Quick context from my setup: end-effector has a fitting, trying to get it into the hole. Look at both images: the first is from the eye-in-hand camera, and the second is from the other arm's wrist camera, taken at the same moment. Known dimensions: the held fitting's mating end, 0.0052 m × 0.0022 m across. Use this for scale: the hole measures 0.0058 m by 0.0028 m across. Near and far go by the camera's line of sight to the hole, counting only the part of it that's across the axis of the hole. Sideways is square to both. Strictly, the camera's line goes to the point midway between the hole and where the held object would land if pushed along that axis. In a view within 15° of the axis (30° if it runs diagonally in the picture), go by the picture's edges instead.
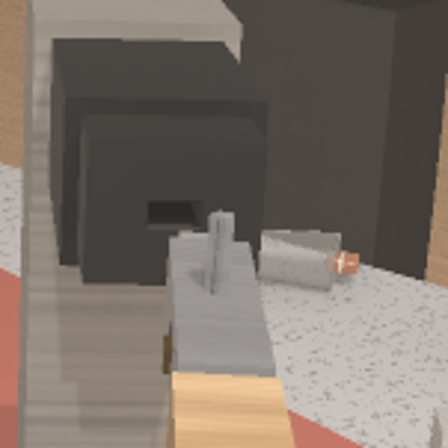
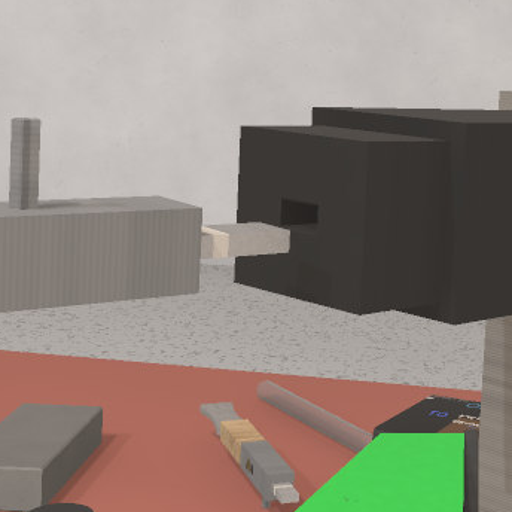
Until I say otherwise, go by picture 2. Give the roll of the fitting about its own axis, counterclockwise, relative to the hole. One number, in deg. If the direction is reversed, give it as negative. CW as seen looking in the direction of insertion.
-1

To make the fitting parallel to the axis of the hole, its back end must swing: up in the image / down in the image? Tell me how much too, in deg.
1 degree down

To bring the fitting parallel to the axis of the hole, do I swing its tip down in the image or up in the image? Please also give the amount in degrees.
1 degree up

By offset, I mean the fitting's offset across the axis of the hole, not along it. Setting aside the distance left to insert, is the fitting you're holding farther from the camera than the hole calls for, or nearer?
Nearer

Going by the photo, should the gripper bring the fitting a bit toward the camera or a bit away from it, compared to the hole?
A bit away from the camera, 2.2 mm.

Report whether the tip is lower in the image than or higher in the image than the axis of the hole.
Lower

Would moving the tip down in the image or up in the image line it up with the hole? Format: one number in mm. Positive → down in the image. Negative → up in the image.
-1.9

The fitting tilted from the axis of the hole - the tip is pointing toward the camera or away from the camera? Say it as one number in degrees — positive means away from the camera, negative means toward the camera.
-5

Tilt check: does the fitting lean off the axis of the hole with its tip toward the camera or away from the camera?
Toward

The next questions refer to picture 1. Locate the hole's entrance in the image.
(174, 214)

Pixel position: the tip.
(202, 241)

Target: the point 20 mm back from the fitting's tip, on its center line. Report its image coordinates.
(211, 310)

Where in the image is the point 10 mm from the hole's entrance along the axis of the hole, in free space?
(186, 244)

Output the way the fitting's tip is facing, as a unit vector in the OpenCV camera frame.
[0.07, -0.34, 0.94]

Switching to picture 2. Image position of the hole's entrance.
(297, 216)

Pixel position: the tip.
(275, 237)

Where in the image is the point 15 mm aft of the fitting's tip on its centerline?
(131, 246)

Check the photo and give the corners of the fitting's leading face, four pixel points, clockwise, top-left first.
(261, 222), (290, 230), (289, 252), (260, 243)

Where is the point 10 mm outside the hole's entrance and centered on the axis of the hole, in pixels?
(215, 221)

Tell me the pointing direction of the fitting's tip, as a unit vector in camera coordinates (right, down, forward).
[0.72, -0.02, 0.69]

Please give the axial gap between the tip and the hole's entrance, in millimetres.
4.7

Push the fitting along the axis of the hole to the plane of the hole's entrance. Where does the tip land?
(312, 233)

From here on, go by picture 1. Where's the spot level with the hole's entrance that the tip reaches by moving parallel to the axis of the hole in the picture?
(196, 227)

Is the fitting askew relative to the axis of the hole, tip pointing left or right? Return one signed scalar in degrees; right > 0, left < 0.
5

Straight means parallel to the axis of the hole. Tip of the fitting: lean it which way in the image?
Left
